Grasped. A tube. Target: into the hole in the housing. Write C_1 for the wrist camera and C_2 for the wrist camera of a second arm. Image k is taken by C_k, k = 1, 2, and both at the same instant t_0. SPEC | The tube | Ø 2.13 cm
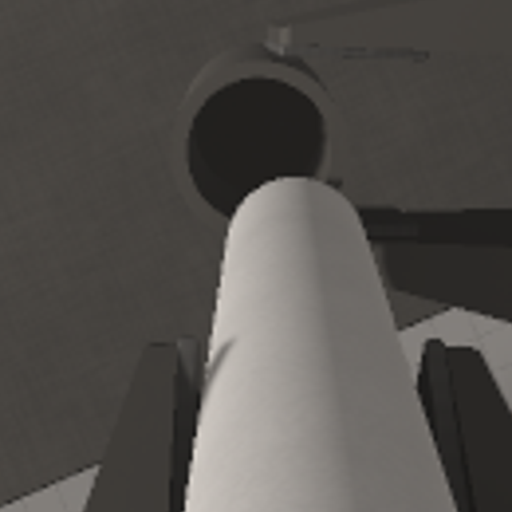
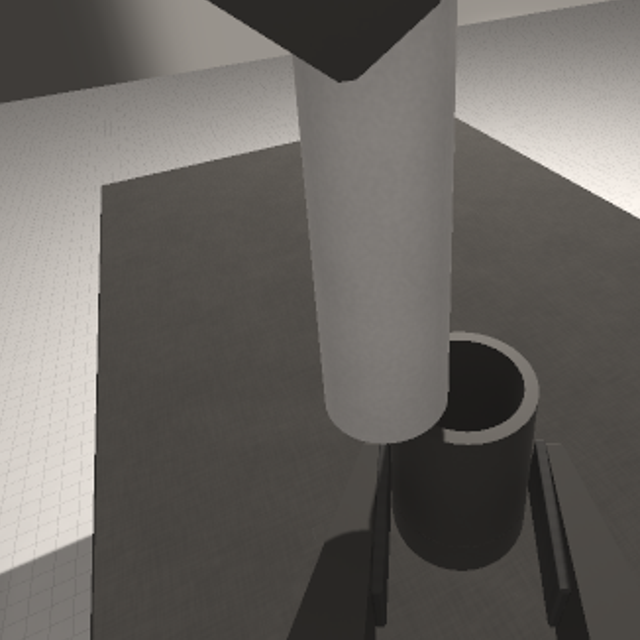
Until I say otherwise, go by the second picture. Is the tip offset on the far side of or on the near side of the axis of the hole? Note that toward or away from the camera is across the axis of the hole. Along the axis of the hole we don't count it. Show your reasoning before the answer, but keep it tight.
Tip at [386, 393], hole at [463, 381]
Gap along the axis ≈ 3.5 mm
Pushed straight in, it lands at [387, 407]
Its miss has a component of 26.6 px to the near side
Scale that way ≈ 4.2 px/mm
Offset = 26.6 / 4.2 = 6.3 mm
Final answer: Near side
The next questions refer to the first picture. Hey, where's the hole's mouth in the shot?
[259, 150]
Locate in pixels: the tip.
[296, 248]
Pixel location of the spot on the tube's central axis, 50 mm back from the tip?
[305, 362]
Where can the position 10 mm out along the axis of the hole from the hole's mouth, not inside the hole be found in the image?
[259, 162]
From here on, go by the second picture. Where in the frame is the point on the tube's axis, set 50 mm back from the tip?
[377, 118]
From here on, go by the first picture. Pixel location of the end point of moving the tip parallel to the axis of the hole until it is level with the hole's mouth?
[295, 242]
